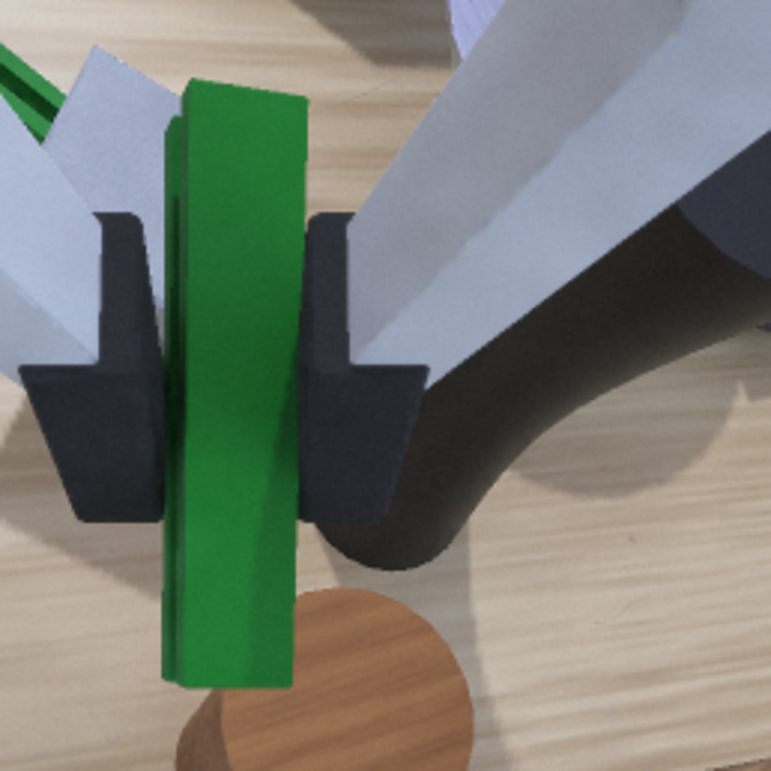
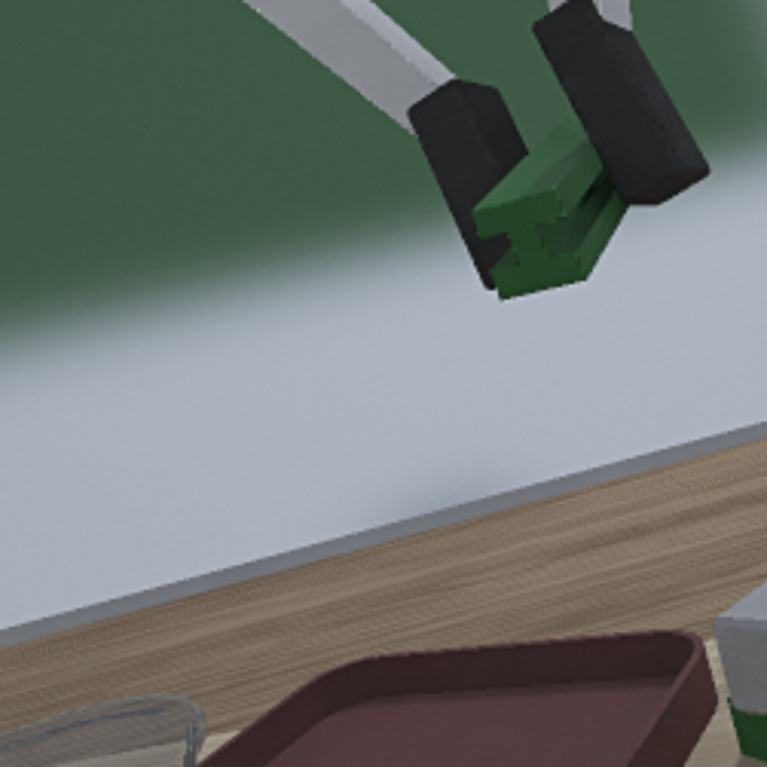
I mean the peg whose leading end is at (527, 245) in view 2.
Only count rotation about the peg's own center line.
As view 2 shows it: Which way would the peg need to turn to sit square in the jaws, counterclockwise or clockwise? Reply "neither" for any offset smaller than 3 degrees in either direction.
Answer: Counterclockwise

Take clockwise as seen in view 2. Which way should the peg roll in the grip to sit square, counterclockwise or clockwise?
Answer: Counterclockwise
